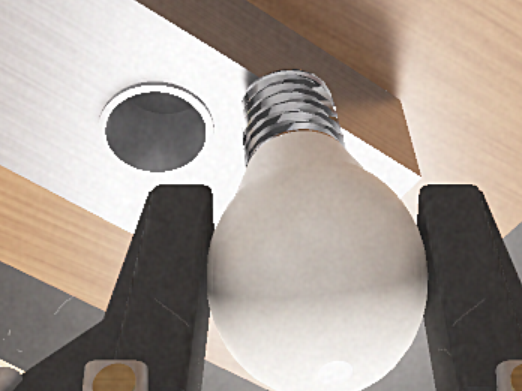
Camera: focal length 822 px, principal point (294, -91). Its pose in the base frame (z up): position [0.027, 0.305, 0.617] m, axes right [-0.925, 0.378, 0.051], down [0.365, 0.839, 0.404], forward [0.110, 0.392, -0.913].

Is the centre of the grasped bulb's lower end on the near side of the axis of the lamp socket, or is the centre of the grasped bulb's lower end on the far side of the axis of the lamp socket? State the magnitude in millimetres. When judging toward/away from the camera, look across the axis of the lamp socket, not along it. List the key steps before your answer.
Leading end at (286, 105), lamp socket at (156, 132)
Gap along the axis ≈ 0.8 mm
Pushed straight in, it lands at (286, 102)
Its miss has a component of 34.1 px to the near side
Scale that way ≈ 4.55 px/mm
Offset = 34.1 / 4.55 = 7.5 mm
So: Near side, 7.5 mm

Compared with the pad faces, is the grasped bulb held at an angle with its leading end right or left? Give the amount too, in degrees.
Left, 7 deg

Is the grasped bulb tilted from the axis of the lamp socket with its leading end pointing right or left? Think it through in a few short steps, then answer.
Leading end at (286, 105)
50 mm back along its center line: (334, 365)
If it were straight, that would be at (303, 361)
The difference has a component of 31.6 px right
At about 8.17 px/mm, that's 31.6 / 8.17 = 3.9 mm
Its back end leans asin(3.9 / 50) = 4° that way, so its leading end points left
So: Left

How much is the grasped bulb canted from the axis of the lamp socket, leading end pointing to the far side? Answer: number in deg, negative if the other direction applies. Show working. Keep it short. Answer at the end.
If it were straight, the grasped bulb would be seen about 37° from end-on
It's seen about 39° from end-on
Its back end leans 39 - 37 = 2° to the far side, so its leading end points to the near side
So: -2

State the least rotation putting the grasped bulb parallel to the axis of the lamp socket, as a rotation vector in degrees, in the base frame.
[3, 4, 0]

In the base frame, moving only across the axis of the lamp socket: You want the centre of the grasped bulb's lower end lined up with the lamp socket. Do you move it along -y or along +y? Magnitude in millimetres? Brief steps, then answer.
Move right ≈ -22.8 mm, along [-0.89, 0.45, 0.00]
Move to the far side ≈ 7.5 mm, along [0.45, 0.89, 0.00]
y: -22.8 × 0.45 + 7.5 × 0.89 = -3.6 mm
So: -y, 3.6 mm

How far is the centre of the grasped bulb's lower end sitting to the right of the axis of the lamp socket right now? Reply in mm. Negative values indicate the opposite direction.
+22.8

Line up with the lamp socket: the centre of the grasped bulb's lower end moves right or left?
Left

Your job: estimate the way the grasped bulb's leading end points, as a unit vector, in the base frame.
[0.06, -0.05, -1.00]

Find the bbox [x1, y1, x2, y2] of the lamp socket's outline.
[105, 91, 206, 172]

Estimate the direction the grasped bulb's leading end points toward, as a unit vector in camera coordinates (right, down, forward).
[-0.13, -0.42, 0.90]

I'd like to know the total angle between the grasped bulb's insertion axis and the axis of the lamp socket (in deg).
5 deg
